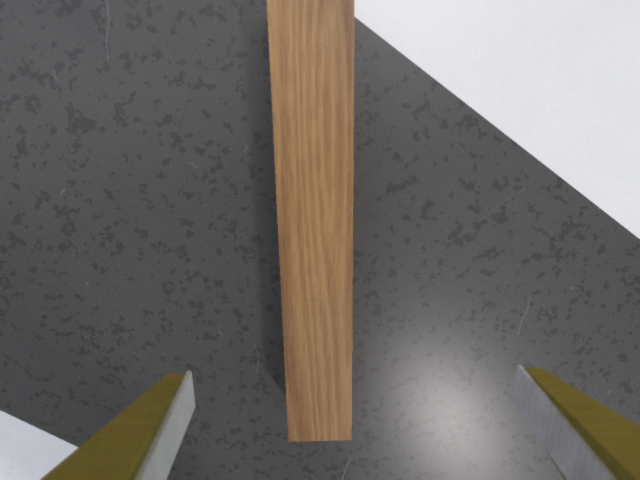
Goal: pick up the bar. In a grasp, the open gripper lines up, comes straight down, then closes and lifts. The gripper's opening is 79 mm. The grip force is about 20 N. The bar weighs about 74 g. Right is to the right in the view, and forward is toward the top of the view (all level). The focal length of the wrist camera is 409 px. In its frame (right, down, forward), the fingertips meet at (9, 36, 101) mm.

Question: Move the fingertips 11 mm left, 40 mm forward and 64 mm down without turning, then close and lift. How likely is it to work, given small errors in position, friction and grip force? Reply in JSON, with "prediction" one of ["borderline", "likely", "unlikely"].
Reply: {"prediction": "borderline"}
